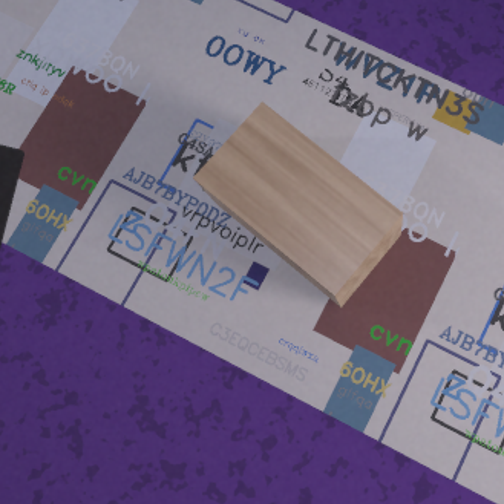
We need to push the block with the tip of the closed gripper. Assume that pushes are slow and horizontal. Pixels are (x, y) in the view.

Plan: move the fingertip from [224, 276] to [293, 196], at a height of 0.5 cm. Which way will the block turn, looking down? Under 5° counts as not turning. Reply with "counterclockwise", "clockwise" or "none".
clockwise
